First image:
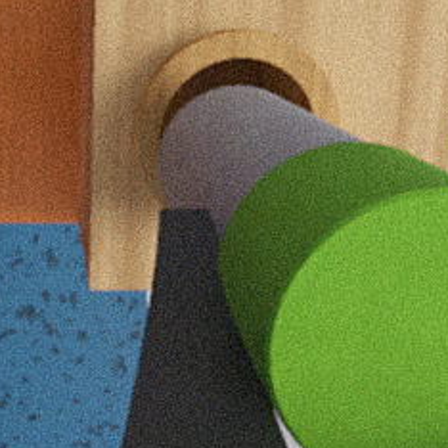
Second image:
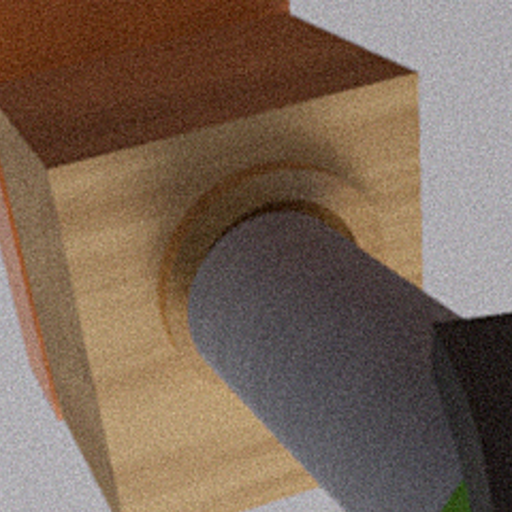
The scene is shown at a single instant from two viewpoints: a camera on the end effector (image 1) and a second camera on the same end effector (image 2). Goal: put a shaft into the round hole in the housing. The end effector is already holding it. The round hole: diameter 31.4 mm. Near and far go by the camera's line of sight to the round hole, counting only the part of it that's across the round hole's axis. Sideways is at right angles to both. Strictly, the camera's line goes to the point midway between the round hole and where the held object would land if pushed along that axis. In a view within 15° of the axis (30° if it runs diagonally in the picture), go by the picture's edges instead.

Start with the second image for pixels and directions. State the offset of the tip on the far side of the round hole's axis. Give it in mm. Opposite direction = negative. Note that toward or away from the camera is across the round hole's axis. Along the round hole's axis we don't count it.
-3.8

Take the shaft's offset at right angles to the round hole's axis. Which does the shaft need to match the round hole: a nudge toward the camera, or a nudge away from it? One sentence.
It needs a nudge away from the camera.

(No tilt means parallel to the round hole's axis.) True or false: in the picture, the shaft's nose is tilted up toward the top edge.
False

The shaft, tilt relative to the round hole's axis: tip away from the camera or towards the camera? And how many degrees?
towards, 1°

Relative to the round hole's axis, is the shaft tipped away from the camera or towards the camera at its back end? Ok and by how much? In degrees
away, 1°
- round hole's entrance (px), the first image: (237, 135)
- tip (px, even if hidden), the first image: (232, 161)
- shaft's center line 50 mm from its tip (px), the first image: (292, 218)
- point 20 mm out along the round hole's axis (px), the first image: (258, 157)
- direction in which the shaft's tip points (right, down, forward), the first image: [0.01, -0.28, 0.96]
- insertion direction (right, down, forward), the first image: [0.00, -0.32, 0.95]
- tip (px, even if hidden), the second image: (266, 296)
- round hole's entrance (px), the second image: (279, 287)
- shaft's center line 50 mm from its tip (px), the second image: (420, 428)
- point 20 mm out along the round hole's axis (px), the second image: (327, 334)
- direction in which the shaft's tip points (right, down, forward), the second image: [-0.34, -0.51, 0.79]
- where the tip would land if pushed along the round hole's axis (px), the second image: (256, 285)
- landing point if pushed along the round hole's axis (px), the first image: (227, 156)

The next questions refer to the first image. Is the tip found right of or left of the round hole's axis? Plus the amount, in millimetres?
left, 1.7 mm
